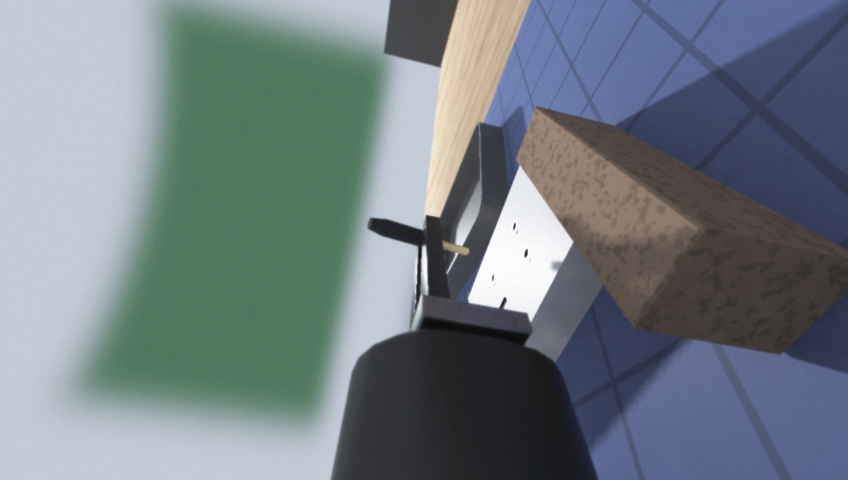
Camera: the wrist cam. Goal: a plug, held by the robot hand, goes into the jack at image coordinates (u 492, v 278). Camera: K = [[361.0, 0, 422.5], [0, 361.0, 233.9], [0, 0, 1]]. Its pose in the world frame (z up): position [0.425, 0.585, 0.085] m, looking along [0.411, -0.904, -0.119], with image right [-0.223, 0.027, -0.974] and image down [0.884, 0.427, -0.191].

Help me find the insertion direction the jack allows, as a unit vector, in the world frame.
[0.00, 0.00, -1.00]
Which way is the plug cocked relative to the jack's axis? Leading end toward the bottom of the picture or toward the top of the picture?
Down
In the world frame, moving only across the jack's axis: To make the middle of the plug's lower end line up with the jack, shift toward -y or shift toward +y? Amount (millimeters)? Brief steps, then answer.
Move toward the bottom of the picture ≈ 11.0 mm, along [0.89, 0.46, 0.00]
Move further from the camera ≈ 15.1 mm, along [0.46, -0.89, 0.00]
y: 11.0 × 0.46 + 15.1 × -0.89 = -8.4 mm
Answer: -y, 8.4 mm
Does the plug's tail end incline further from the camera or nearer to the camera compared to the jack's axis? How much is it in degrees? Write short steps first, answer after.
If it were straight, the plug would be seen about 76° from end-on
It's seen about 57° from end-on
Its tail end leans 76 - 57 = 19° nearer to the camera, so its leading end points further from the camera
Answer: Nearer, 19°
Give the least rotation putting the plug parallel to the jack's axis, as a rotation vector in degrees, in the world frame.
[15, 12, 0]
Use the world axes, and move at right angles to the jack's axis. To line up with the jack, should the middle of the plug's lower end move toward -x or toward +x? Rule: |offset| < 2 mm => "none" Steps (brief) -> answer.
Move toward the bottom of the picture ≈ 11.0 mm, along [0.89, 0.46, 0.00]
Move further from the camera ≈ 15.1 mm, along [0.46, -0.89, 0.00]
x: 11.0 × 0.89 + 15.1 × 0.46 = 16.7 mm
Answer: +x
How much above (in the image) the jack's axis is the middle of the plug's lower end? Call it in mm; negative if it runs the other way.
11.0
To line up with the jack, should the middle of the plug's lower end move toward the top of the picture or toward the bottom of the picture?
Down
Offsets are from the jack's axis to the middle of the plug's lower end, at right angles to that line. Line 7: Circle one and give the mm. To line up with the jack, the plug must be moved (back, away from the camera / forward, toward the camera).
Back, away from the camera, 15.1 mm
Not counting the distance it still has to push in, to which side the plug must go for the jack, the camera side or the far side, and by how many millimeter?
To the far side, 15.1 mm.
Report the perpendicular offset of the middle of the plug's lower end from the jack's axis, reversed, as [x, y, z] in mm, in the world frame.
[16.7, -8.2, 0.0]
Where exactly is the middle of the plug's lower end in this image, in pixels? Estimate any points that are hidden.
(467, 251)
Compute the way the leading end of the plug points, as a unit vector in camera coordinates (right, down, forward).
[0.87, 0.26, 0.43]
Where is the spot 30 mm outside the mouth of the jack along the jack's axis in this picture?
(439, 268)
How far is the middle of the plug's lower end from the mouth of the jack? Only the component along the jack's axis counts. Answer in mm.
20.5 mm
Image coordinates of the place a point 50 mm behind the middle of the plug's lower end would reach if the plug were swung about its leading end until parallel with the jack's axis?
(368, 232)
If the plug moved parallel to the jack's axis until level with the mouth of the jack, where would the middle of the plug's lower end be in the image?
(506, 259)
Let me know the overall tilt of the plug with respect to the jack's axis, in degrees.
19°
